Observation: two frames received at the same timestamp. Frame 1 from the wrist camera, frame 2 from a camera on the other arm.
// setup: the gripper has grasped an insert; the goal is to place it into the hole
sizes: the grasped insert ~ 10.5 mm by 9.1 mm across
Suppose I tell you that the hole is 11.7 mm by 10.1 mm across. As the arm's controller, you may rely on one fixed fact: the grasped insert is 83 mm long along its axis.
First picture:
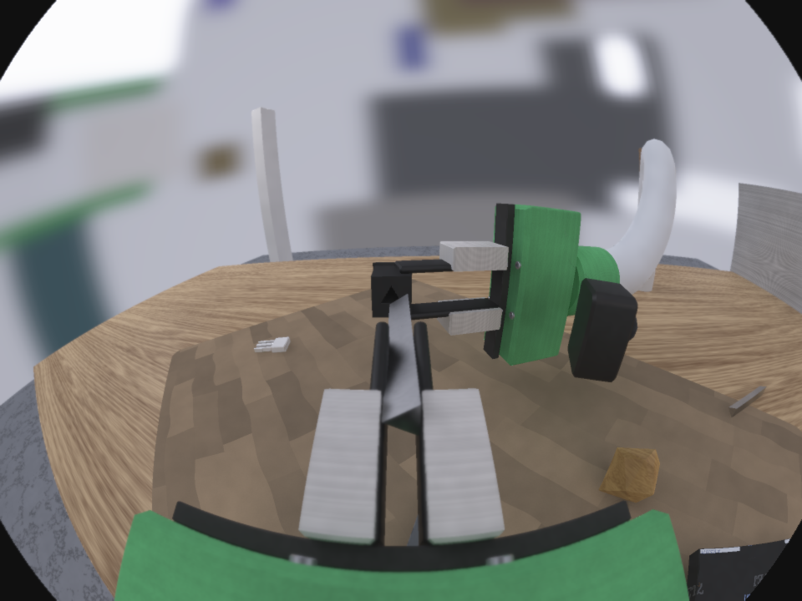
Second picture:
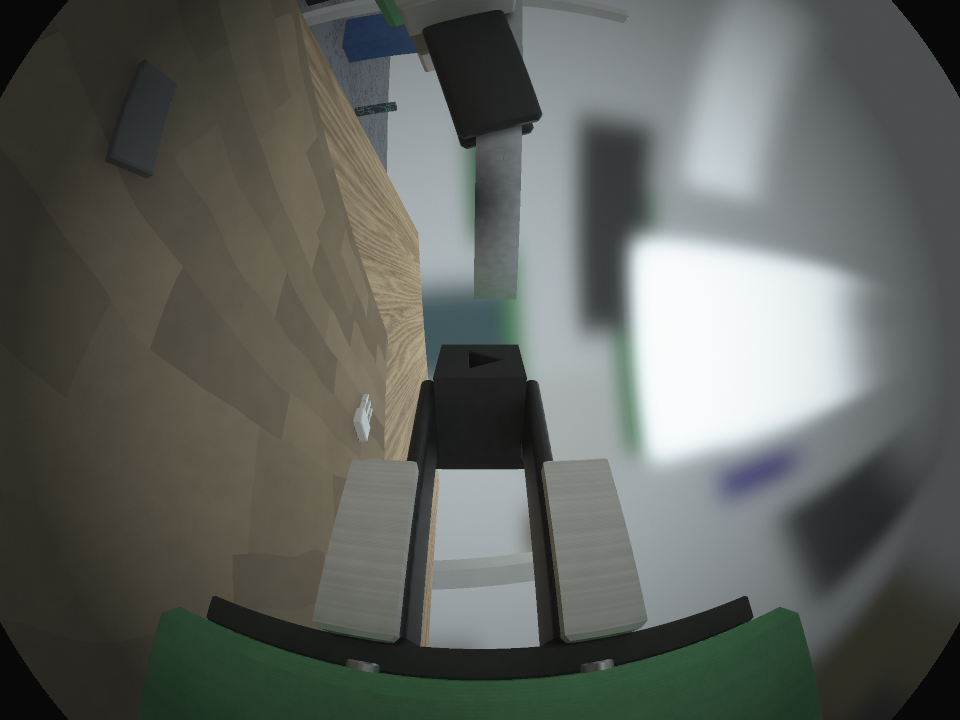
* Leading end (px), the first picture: [401, 303]
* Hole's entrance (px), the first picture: [391, 297]
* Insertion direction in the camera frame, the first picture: [0.00, -0.34, 0.94]
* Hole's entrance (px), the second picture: [480, 359]
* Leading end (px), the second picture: [494, 296]
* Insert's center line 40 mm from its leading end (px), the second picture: [498, 137]
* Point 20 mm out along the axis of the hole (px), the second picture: [480, 292]
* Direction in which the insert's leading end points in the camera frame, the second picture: [-0.02, 0.90, 0.43]
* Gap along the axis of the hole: 20.4 mm
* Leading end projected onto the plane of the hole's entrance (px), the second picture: [493, 368]
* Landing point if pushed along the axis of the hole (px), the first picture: [401, 291]
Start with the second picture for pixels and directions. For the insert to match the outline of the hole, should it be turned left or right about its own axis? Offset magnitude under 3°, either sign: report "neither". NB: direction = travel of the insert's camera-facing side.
Right
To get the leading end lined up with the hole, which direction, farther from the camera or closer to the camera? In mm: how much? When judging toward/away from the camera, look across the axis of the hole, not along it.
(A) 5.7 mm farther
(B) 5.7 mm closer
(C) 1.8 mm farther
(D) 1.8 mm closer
A
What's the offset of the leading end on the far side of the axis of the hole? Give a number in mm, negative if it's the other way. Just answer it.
-5.7
